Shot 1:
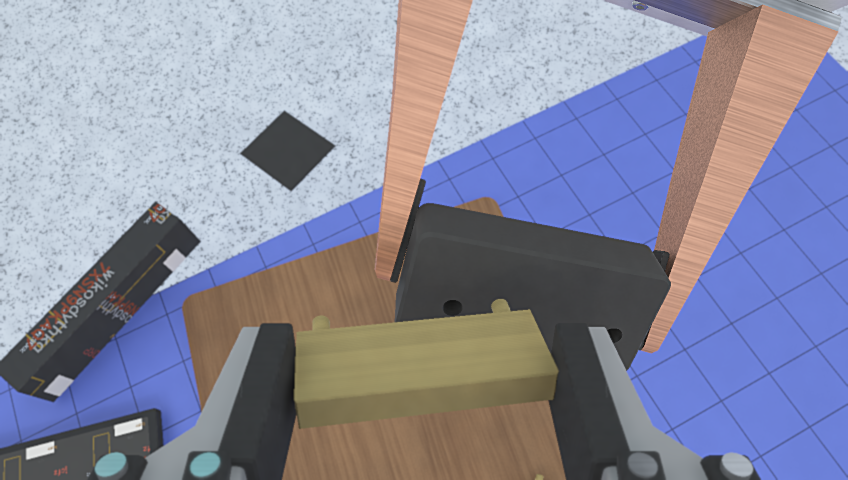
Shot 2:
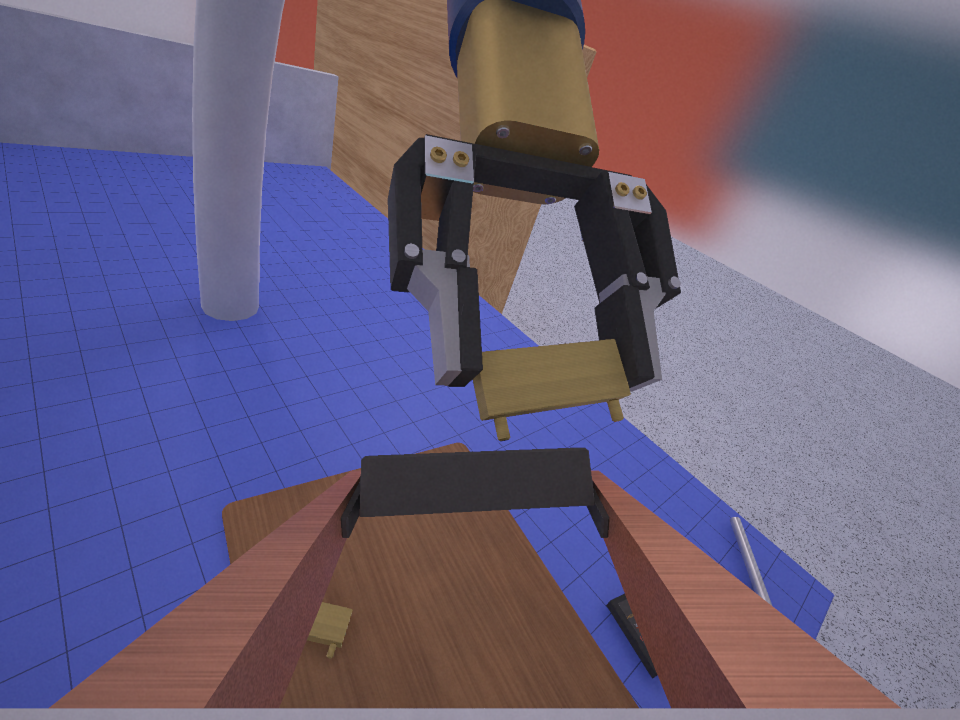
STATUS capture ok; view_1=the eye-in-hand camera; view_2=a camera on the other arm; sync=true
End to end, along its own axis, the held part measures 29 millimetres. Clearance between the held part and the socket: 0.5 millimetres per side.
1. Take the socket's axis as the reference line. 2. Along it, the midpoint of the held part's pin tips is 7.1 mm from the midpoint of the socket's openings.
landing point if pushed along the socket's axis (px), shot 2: (566, 452)

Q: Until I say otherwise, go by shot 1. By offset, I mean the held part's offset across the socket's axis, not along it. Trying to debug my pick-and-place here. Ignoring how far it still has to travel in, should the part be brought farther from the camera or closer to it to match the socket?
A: Farther

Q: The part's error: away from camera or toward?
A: Toward the camera.

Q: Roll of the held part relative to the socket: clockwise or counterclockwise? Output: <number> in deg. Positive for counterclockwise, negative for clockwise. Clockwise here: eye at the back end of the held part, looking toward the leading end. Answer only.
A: 13
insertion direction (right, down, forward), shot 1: [-0.01, -0.51, 0.86]
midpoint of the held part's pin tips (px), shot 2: (564, 430)
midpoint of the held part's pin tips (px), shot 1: (411, 312)
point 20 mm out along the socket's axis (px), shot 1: (547, 375)
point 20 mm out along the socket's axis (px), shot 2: (464, 395)
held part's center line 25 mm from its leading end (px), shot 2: (546, 359)

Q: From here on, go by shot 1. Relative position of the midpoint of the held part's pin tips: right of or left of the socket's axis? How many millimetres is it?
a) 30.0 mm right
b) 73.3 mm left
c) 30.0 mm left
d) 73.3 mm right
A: c

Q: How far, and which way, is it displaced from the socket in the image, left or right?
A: 30.0 mm left
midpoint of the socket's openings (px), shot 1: (533, 322)
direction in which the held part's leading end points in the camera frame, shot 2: [0.19, 0.94, -0.27]
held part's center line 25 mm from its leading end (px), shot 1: (427, 387)
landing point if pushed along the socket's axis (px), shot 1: (411, 294)
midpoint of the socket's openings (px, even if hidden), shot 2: (466, 456)

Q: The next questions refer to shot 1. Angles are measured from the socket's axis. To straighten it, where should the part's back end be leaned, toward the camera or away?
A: It should be leaned toward the camera.

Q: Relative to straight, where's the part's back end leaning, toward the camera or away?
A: It's leaning away from the camera.
